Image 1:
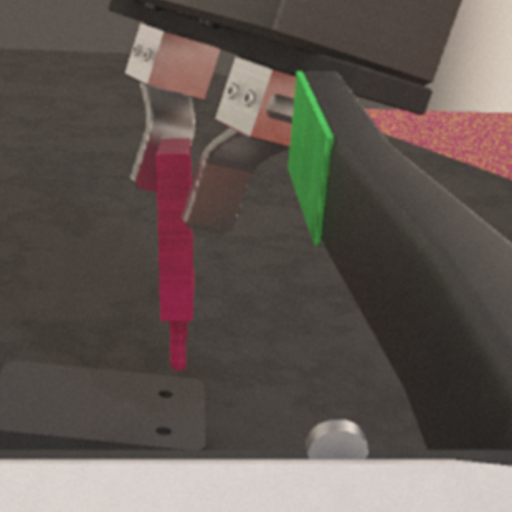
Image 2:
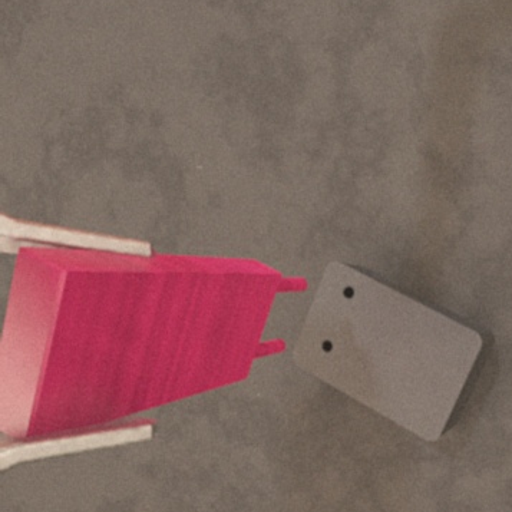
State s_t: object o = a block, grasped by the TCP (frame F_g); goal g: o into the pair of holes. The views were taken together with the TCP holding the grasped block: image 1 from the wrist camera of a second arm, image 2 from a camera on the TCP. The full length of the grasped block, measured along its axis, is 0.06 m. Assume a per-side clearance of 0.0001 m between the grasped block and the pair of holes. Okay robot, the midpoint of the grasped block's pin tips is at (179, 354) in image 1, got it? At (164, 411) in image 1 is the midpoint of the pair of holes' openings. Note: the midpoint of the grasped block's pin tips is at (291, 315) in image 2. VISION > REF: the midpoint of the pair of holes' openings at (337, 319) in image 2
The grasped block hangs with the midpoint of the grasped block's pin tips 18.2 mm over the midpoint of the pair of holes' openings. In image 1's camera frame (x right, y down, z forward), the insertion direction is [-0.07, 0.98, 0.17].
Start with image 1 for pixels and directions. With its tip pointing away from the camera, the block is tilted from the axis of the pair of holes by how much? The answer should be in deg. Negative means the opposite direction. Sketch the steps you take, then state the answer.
Tip at (179, 354)
50 mm back along its center line: (175, 180)
If it were straight, that would be at (194, 183)
The difference has a component of 2.6 px further from the camera
At about 0.88 px/mm, that's 2.6 / 0.88 = 3.0 mm
Its rear end leans asin(3.0 / 50) = 3° that way, so its tip points nearer to the camera
So: -3
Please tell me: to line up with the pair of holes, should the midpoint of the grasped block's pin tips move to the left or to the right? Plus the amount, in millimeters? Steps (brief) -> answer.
Tip at (179, 354), pair of holes at (164, 411)
Gap along the axis ≈ 18.2 mm
Pushed straight in, it lands at (174, 413)
Its miss has a component of 9.8 px to the right
Scale that way ≈ 3.48 px/mm
Offset = 9.8 / 3.48 = 2.8 mm
So: 2.8 mm left
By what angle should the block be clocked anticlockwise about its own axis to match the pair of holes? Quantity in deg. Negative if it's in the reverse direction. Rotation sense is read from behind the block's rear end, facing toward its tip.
1
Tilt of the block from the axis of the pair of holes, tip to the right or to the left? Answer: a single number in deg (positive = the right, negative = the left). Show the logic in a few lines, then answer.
Tip at (179, 354)
50 mm back along its center line: (175, 180)
If it were straight, that would be at (194, 183)
The difference has a component of 19.4 px to the left
At about 3.63 px/mm, that's 19.4 / 3.63 = 5.3 mm
Its rear end leans asin(5.3 / 50) = 6° that way, so its tip points to the right
So: 6
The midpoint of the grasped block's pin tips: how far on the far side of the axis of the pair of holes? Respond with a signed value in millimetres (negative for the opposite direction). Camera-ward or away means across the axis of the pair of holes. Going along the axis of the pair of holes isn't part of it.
-0.2
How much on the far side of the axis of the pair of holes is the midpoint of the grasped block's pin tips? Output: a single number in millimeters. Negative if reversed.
-0.2
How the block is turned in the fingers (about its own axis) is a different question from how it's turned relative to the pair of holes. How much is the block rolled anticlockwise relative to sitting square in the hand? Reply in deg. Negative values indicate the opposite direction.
-27
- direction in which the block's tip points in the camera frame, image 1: [0.03, 0.99, 0.10]
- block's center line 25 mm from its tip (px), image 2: (219, 324)
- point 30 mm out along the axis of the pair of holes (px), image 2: (266, 320)
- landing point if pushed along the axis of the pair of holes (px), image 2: (331, 315)
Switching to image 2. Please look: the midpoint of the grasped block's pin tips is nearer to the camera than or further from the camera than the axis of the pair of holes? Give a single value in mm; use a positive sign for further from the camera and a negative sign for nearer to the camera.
2.4
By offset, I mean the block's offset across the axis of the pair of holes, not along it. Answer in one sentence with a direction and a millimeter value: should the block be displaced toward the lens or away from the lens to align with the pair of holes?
It should be displaced 2.4 mm toward the lens.
